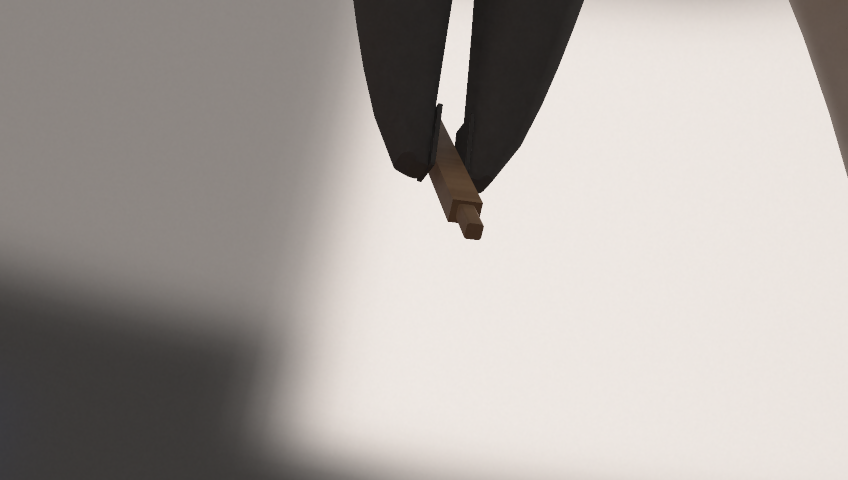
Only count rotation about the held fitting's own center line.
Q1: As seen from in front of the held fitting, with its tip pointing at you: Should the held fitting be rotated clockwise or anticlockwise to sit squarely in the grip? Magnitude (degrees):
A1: clockwise, 9°

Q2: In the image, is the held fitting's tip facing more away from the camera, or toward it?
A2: toward
